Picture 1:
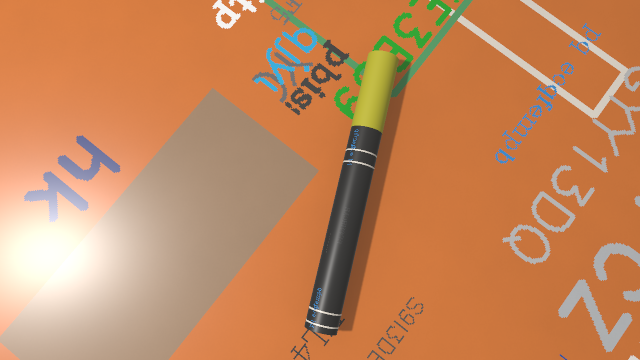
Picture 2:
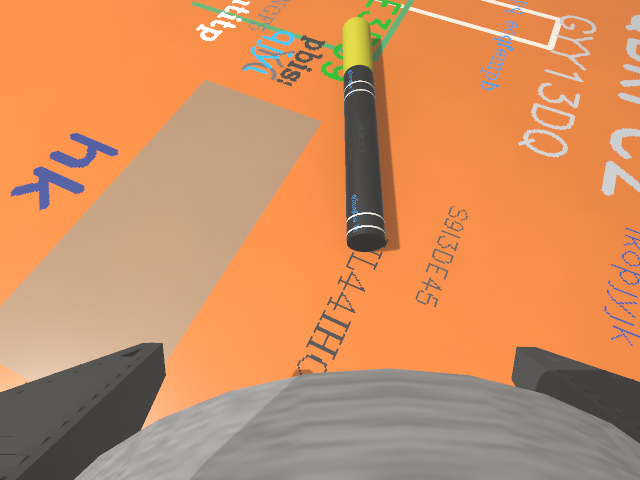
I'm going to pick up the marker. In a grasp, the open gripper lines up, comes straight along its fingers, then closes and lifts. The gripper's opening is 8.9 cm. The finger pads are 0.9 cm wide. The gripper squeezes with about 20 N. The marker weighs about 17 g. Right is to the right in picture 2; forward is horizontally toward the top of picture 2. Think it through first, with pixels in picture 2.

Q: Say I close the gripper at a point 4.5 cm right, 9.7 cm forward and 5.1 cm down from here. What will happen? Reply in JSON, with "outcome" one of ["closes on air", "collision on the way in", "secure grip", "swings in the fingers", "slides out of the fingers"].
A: Open fingertips: [330, 178] and [515, 181]
Their height above the table: -0.1 cm
Way in: a finger hits the table at [519, 191].
Answer: {"outcome": "collision on the way in"}
